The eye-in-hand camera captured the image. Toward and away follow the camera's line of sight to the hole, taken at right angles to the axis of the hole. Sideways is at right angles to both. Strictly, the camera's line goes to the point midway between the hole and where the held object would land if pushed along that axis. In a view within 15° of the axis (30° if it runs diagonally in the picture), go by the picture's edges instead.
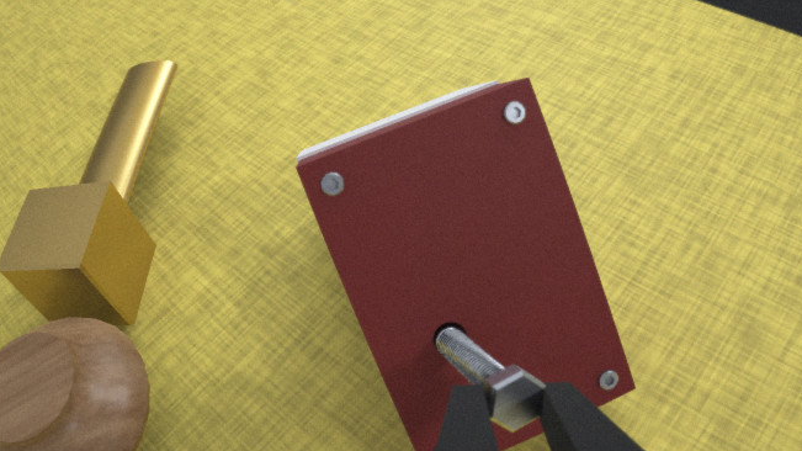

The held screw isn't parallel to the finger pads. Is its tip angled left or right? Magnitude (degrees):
16° left
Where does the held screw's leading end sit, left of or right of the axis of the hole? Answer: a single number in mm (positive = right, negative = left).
0
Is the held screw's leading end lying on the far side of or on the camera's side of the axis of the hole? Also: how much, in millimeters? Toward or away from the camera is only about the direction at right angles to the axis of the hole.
0 mm
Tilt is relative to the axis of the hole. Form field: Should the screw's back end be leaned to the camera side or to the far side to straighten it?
The back end should be leaned 5° to the camera side.
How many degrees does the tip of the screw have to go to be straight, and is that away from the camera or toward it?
5°, away from the camera
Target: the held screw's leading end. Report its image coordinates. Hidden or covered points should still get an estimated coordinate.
[449, 341]
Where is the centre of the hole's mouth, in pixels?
[450, 338]
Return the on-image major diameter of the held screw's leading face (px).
29
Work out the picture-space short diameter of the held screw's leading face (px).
26
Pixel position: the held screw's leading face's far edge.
[456, 352]
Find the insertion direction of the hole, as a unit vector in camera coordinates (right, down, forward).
[-0.14, -0.01, 0.99]
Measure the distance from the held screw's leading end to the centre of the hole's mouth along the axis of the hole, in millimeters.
1
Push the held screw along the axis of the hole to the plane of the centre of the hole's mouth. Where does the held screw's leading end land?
[449, 340]
